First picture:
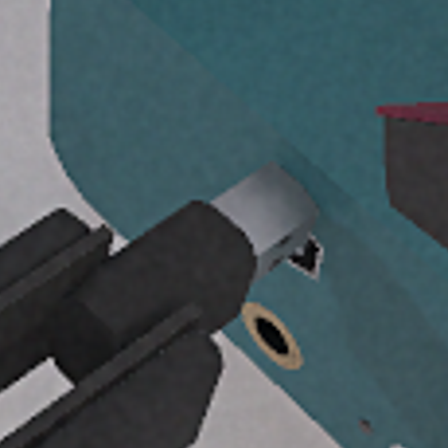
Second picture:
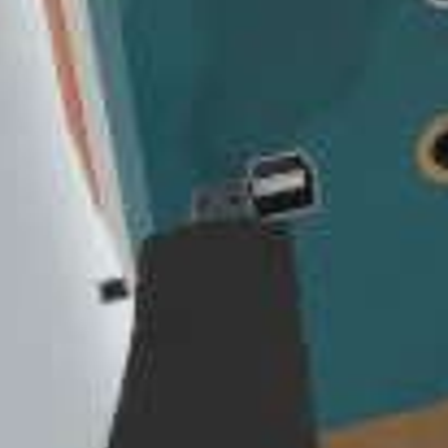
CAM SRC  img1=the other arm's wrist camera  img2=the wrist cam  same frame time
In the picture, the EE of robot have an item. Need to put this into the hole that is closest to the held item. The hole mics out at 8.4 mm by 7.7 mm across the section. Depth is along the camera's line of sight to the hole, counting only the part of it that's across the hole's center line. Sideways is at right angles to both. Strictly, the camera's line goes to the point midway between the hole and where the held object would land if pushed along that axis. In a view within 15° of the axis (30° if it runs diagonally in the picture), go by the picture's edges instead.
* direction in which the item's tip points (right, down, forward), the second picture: [-0.03, -0.51, 0.86]

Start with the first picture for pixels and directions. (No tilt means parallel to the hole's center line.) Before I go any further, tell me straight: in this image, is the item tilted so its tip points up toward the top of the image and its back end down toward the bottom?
No
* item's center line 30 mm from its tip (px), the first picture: [95, 344]
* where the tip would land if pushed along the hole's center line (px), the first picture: [296, 199]
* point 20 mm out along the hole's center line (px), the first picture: [160, 349]
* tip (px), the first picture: [289, 204]

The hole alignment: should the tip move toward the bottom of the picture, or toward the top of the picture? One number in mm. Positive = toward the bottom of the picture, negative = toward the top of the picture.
2.9

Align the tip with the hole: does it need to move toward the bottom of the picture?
yes
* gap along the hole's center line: 1.0 mm
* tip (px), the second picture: [222, 206]
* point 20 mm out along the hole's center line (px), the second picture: [328, 267]
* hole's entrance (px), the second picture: [280, 186]

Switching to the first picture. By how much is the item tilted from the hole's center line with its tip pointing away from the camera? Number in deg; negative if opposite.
12.9
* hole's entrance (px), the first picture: [291, 238]
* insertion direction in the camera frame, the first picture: [0.73, -0.52, 0.44]

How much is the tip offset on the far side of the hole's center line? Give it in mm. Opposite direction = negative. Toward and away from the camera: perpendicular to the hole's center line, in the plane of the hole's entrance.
-7.1

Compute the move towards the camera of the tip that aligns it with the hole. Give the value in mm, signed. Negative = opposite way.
-7.1
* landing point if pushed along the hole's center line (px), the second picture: [220, 202]
